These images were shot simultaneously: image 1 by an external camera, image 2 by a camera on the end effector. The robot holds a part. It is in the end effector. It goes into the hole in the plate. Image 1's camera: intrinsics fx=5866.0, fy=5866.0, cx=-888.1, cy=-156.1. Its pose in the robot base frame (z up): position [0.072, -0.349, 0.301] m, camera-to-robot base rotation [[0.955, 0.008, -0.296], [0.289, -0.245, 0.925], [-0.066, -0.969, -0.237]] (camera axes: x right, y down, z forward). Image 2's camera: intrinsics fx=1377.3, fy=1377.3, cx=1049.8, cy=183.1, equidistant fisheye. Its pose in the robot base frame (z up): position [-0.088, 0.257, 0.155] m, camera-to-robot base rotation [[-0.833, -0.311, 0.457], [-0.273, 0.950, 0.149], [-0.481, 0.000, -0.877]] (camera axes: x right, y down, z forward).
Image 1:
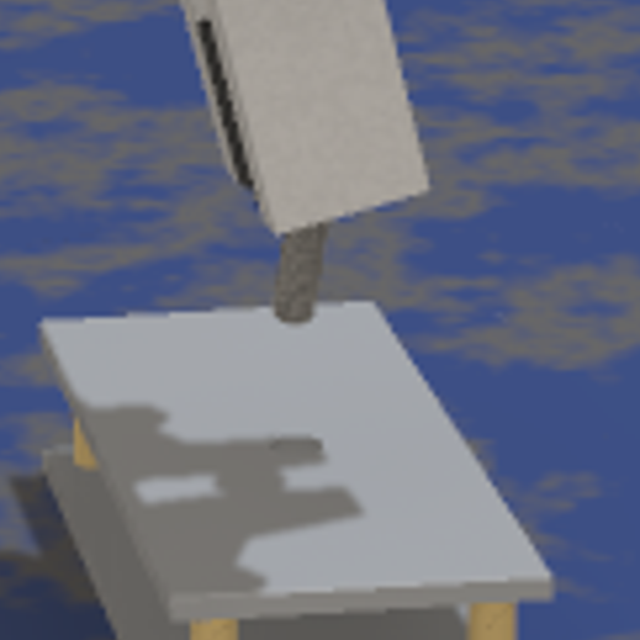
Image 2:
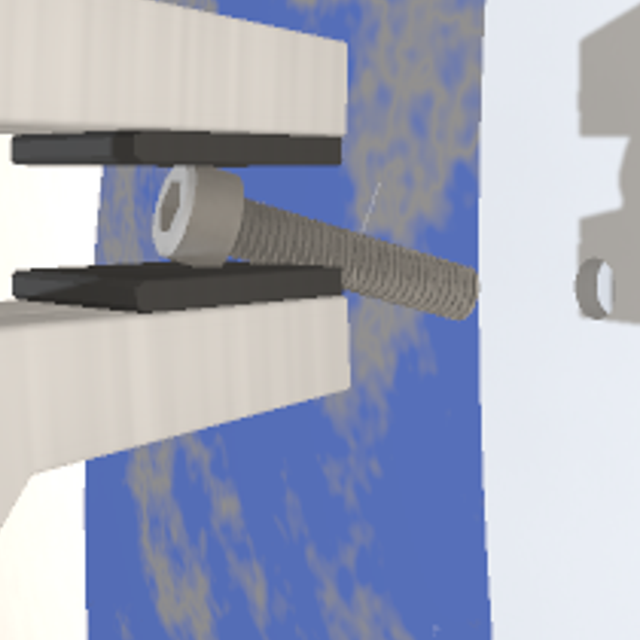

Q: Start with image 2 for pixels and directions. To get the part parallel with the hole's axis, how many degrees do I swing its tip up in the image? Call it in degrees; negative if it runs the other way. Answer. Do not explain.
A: +16
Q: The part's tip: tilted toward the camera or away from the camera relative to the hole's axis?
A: toward
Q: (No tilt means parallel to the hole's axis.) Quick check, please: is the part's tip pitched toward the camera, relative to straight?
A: Yes
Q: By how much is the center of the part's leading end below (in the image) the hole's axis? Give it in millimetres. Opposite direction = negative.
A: 0
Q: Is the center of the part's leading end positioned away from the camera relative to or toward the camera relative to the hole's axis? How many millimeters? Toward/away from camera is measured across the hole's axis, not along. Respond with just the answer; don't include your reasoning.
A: 0 mm
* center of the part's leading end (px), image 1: (292, 313)
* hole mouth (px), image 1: (297, 444)
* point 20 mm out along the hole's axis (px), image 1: (293, 278)
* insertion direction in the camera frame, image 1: [0.07, 0.97, 0.24]
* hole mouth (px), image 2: (595, 288)
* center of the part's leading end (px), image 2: (465, 294)
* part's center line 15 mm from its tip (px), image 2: (318, 251)
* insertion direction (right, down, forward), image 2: [0.48, 0.00, 0.88]
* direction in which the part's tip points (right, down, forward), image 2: [0.54, 0.28, 0.80]
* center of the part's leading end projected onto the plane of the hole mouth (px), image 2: (597, 284)
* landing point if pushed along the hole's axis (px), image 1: (295, 446)
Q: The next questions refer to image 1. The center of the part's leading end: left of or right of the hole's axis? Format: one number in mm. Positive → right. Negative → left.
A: 0
